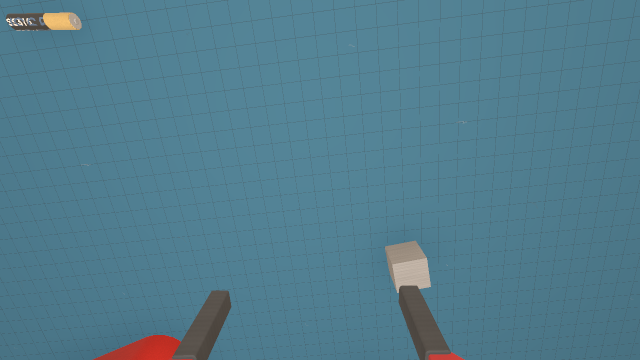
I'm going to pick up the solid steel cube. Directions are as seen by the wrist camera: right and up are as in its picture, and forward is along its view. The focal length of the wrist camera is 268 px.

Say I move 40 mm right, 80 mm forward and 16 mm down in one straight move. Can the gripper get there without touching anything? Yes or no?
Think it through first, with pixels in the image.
Path of the gripper's tip: (313, 296) to (363, 274)
Height above the table: 91 mm to 18 mm
After 80 mm, a finger hits the solid steel cube at (429, 275).
Answer: No

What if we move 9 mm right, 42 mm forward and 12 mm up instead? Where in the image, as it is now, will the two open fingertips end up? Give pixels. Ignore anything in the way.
(262, 255) and (393, 251)

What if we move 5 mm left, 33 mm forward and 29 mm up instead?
(239, 234) and (377, 230)

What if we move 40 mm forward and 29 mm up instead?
(249, 233) and (381, 228)

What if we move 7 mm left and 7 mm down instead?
(218, 312) and (386, 308)

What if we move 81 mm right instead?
(376, 298) and (547, 294)

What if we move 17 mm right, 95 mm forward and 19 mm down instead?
(283, 273) and (386, 270)

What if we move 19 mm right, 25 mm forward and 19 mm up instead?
(272, 252) and (416, 248)

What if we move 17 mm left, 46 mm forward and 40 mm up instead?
(227, 215) and (355, 211)
